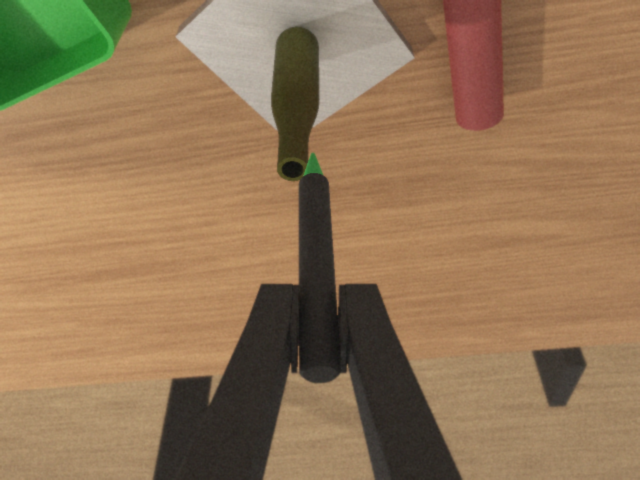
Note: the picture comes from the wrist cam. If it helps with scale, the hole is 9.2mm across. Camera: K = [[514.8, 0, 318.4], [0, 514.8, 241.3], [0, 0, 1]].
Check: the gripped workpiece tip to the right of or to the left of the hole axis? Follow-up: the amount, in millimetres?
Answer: 7.9 mm right

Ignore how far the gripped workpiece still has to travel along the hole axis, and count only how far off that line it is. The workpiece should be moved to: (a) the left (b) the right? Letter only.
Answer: a

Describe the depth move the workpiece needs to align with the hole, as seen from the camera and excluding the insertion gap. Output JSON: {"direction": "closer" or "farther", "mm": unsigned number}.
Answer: {"direction": "farther", "mm": 17.1}

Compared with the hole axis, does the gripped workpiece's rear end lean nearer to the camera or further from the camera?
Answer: nearer

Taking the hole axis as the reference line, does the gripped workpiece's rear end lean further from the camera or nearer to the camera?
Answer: nearer

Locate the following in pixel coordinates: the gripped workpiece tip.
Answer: (312, 154)

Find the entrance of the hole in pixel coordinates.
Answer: (292, 169)

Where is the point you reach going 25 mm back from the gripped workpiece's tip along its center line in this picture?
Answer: (314, 198)

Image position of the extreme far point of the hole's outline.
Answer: (292, 177)

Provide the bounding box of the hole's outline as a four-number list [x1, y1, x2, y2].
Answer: [281, 161, 303, 177]

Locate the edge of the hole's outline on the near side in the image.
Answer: (292, 161)

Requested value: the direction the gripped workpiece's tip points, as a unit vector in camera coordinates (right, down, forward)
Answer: [-0.03, -0.72, 0.70]

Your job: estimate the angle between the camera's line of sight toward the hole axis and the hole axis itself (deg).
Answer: 41

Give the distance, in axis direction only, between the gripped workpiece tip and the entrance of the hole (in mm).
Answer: 10.6

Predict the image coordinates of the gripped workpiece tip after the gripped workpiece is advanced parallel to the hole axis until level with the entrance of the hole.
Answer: (312, 136)
